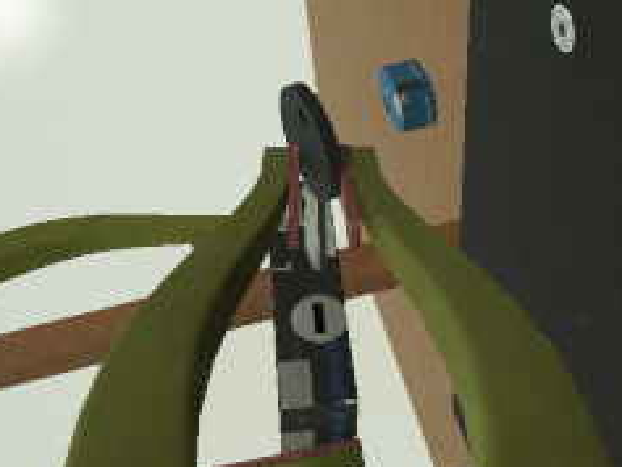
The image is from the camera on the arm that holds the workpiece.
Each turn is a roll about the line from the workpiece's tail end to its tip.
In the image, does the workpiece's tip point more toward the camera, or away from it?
Away
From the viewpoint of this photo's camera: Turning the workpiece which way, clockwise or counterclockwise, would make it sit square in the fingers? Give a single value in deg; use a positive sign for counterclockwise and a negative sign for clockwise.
-25.0
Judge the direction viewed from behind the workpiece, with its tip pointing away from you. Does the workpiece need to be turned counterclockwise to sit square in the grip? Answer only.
No
